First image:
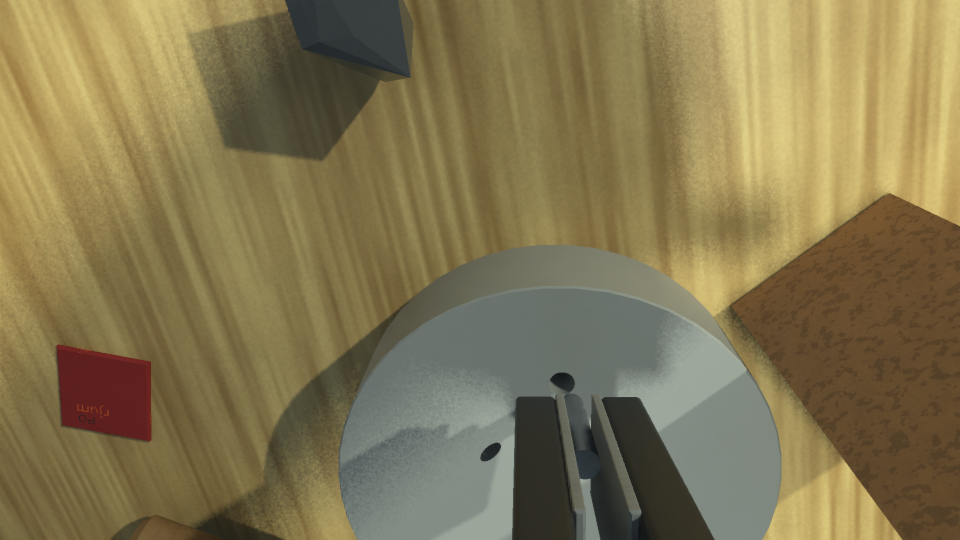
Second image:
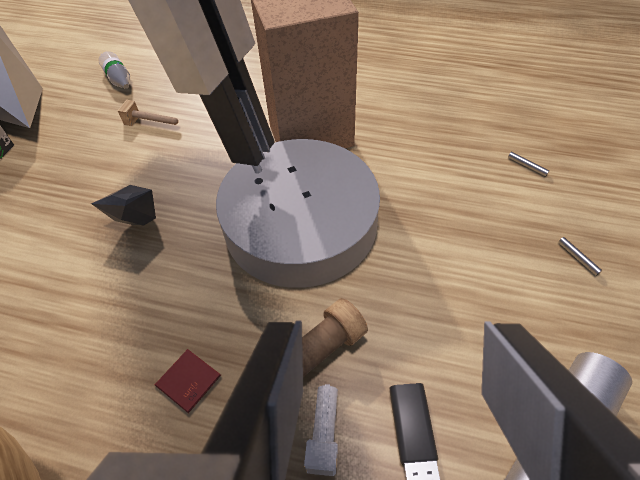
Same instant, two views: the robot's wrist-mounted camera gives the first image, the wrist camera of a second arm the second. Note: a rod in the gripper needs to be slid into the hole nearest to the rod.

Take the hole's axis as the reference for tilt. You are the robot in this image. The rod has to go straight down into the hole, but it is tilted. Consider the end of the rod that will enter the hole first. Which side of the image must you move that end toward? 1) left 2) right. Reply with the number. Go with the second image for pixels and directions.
1
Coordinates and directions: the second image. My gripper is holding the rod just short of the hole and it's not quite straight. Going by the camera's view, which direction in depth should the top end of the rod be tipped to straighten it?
Toward the camera
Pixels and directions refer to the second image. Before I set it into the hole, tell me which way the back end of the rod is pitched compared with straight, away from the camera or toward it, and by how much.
Away from the camera by 8°
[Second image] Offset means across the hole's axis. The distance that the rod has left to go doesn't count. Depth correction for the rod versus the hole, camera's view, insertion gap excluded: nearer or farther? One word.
nearer
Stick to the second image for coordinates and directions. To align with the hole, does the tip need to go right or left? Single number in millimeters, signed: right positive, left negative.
-1
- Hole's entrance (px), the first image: (561, 383)
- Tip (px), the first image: (571, 405)
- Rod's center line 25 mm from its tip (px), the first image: (583, 458)
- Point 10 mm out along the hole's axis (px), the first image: (565, 410)
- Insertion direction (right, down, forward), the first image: [0.05, -0.37, 0.93]
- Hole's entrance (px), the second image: (258, 181)
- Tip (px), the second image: (258, 170)
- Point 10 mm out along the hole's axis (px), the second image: (256, 169)
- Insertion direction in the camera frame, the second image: [0.03, 0.59, 0.81]
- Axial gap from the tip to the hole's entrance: 8 mm
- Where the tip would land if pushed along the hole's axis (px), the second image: (260, 179)
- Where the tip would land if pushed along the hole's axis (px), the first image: (568, 384)
